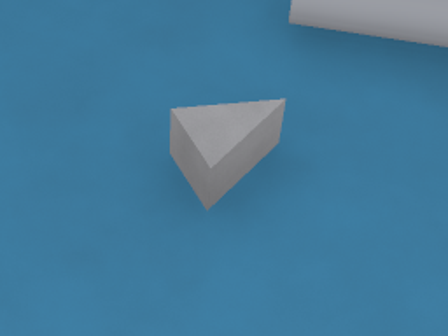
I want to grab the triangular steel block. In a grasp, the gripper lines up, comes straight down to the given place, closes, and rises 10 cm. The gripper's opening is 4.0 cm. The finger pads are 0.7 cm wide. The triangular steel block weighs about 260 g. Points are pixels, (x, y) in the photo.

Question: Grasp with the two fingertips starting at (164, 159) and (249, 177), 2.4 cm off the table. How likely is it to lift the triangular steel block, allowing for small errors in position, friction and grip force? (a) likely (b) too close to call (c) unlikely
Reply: b
